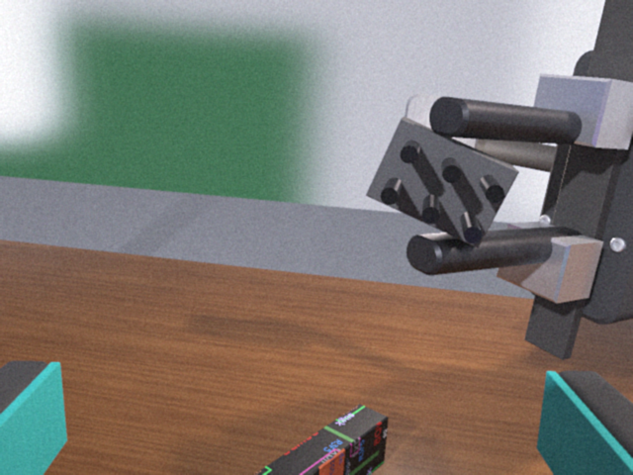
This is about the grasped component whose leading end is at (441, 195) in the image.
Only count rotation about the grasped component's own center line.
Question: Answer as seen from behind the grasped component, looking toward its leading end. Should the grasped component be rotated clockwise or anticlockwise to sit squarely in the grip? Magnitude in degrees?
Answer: Clockwise, 16°

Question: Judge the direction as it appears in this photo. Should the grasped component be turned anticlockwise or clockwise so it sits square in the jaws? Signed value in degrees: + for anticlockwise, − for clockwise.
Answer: +16

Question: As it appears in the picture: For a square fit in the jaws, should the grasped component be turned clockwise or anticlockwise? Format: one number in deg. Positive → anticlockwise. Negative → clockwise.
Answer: +16

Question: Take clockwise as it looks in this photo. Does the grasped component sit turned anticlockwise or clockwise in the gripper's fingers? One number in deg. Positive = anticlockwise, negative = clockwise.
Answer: -16
